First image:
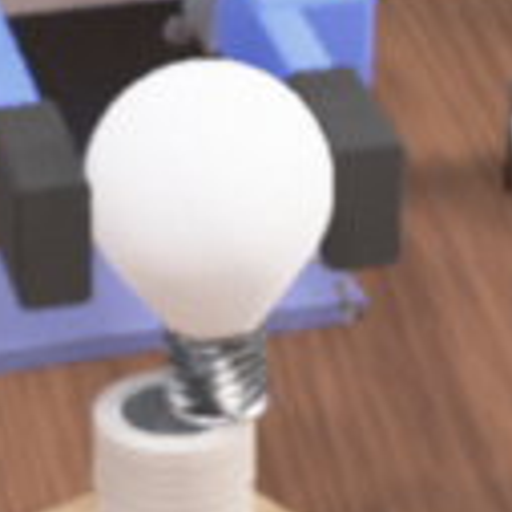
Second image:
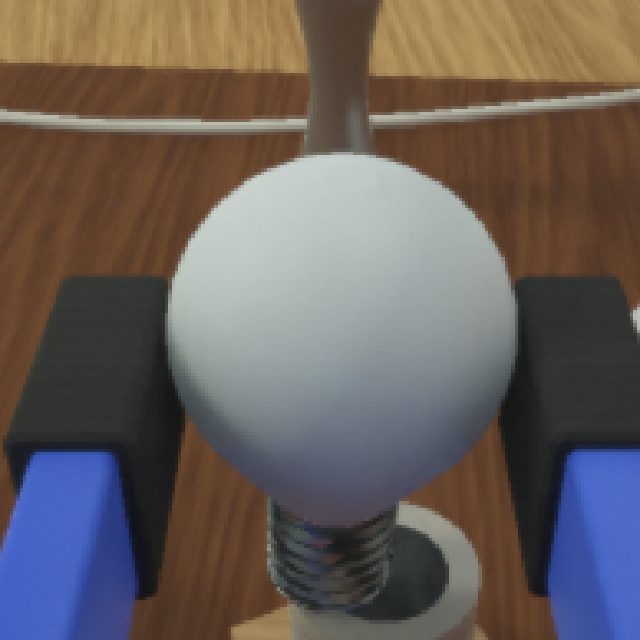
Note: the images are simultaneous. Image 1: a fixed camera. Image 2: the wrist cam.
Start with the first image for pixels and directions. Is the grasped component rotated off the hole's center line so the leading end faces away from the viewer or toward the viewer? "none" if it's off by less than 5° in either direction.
none

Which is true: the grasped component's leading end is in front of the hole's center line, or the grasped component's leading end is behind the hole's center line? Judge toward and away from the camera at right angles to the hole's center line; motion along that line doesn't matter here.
Behind

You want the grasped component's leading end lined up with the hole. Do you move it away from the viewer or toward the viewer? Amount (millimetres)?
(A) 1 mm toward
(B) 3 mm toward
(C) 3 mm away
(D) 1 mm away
A

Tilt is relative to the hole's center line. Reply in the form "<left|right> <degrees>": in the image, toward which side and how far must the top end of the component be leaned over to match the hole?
right 2.5

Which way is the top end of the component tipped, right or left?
It's tipped left.

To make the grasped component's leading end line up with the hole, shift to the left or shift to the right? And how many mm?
Left, 6 mm
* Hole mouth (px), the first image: (173, 409)
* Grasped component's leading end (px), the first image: (217, 401)
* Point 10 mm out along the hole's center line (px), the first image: (173, 344)
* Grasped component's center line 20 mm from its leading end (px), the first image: (211, 271)
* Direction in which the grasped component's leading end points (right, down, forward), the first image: [0.09, 0.84, 0.54]
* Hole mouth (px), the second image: (384, 570)
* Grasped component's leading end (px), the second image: (329, 567)
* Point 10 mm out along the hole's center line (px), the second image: (386, 507)
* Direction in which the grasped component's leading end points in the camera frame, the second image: [-0.06, 0.76, 0.65]
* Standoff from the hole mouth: 0 mm
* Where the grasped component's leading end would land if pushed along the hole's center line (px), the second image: (329, 570)
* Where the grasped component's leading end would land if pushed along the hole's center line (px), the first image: (217, 404)
